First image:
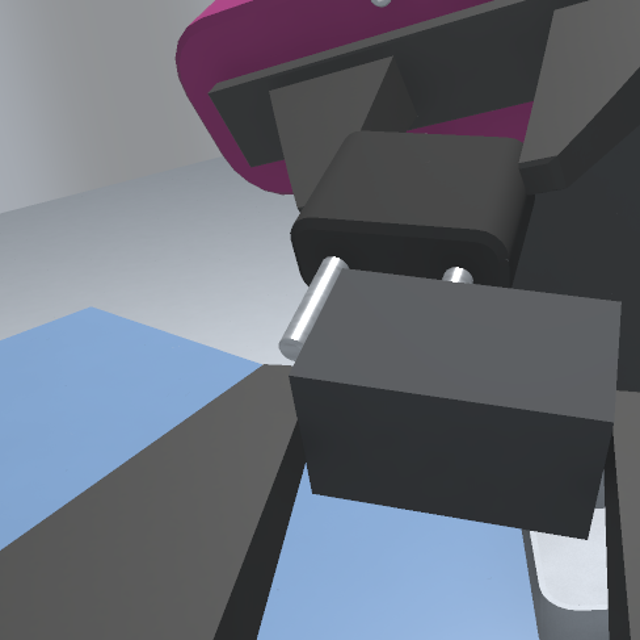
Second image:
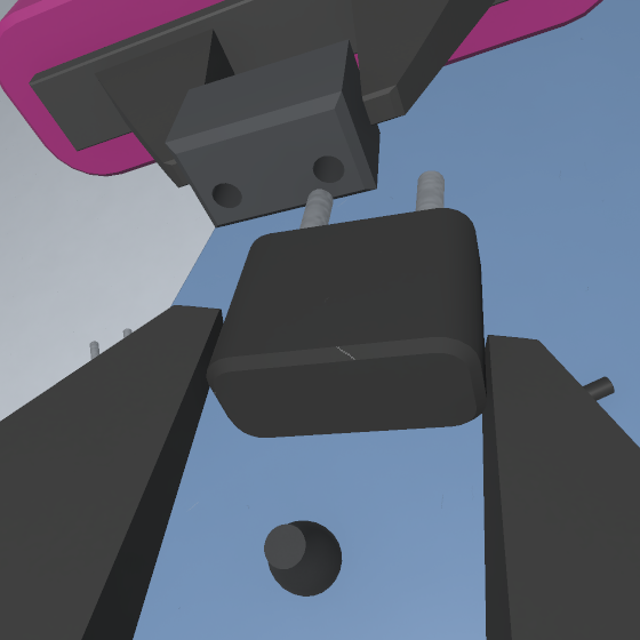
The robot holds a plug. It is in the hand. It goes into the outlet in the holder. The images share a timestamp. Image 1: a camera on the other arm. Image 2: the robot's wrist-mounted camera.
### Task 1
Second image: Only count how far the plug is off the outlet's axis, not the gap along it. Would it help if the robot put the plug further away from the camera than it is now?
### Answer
Yes

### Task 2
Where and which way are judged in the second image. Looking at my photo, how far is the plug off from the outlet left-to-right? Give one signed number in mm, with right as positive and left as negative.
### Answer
+17 mm

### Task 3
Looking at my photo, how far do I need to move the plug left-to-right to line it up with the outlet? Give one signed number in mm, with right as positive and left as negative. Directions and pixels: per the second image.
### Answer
-17 mm

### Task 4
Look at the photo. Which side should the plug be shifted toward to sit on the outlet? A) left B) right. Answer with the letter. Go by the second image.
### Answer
A

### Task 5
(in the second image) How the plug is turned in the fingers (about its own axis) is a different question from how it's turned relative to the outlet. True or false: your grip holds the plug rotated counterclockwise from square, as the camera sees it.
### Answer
True

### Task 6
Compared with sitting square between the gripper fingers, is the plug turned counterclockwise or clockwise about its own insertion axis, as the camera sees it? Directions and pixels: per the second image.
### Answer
Counterclockwise

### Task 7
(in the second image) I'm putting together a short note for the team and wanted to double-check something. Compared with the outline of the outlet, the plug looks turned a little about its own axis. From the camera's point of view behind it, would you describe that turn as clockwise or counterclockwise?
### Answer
Clockwise

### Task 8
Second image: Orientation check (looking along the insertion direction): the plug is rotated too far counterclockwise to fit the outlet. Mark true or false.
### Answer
False

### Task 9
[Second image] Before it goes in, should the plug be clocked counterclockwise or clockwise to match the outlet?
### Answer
counterclockwise

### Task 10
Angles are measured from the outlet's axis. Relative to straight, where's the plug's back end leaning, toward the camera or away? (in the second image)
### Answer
It's leaning toward the camera.

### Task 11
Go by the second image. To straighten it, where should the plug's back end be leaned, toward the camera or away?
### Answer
It should be leaned away from the camera.

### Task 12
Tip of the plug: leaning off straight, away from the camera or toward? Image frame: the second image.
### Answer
Away

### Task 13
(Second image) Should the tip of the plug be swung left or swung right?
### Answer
It should be swung left.

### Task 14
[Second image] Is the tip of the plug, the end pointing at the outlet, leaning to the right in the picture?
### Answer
Yes
